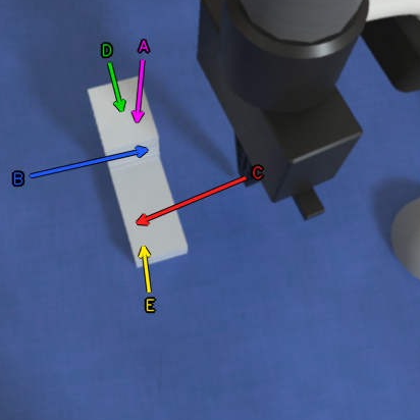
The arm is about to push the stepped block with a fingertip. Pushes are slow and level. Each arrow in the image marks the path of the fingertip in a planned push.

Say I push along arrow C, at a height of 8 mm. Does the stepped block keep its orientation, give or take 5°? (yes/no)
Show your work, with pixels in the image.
The push goes from (244, 178) to (138, 222).
In the image, it goes mostly left.
The center of mass is at (132, 156). Projected to the push's height, it's at (133, 162).
The push's line passes below the center of mass.
Pushing left, below the center of mass, turns it clockwise.
Answer: no
